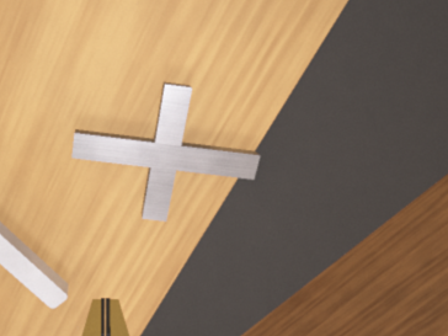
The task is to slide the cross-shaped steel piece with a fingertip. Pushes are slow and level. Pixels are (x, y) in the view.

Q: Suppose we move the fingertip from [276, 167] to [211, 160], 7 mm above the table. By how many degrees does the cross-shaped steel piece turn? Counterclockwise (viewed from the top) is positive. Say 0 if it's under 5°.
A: 0
